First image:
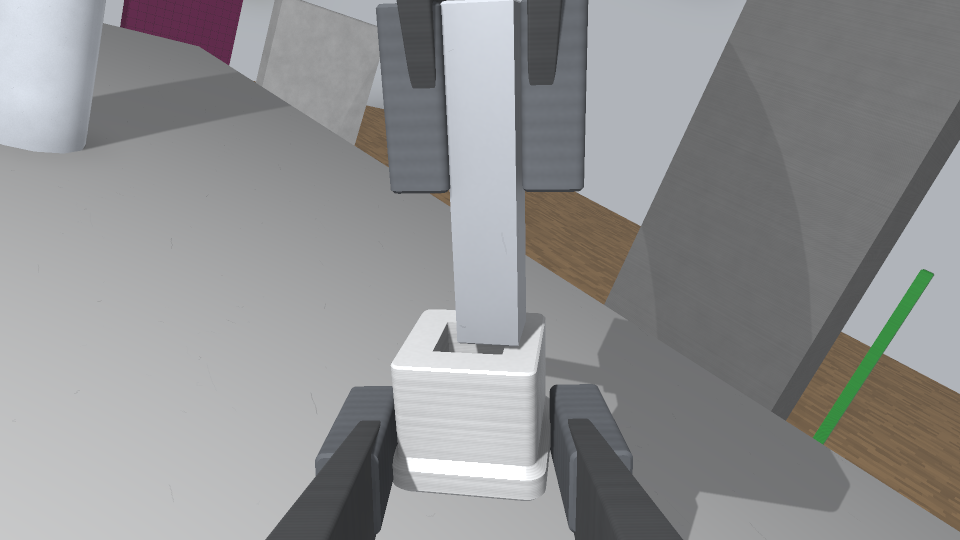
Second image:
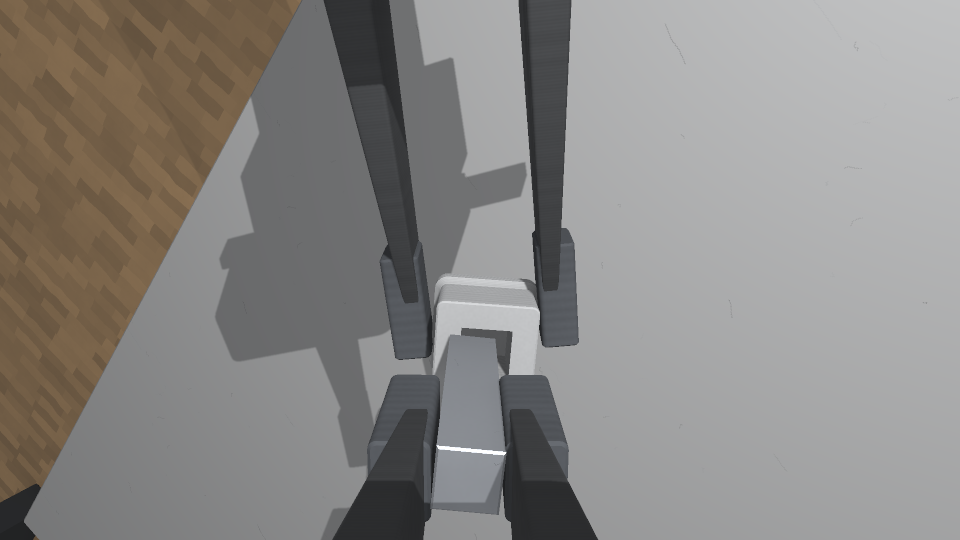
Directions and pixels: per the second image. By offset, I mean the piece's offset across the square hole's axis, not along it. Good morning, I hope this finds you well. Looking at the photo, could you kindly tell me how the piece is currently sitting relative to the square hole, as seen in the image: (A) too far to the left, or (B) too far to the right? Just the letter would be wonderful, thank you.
A
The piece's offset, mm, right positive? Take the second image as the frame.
-3.4 mm
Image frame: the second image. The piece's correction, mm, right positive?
3.4 mm
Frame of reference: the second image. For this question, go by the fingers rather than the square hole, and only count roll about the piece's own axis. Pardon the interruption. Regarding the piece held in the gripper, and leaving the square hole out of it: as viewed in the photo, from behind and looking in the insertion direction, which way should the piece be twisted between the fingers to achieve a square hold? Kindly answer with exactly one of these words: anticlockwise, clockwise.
anticlockwise
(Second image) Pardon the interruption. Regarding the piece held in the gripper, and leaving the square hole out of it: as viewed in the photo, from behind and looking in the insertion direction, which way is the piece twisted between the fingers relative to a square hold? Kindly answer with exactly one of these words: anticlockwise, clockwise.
clockwise
